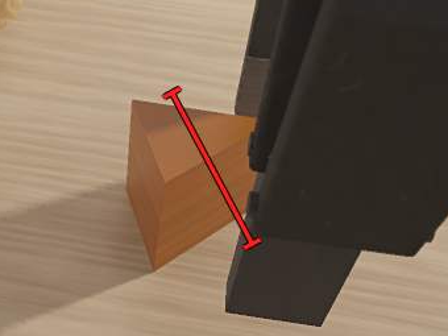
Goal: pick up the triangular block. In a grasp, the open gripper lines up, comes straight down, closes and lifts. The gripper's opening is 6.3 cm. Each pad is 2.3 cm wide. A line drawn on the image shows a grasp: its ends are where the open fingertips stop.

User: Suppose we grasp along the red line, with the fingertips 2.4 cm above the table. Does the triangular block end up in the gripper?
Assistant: Yes.
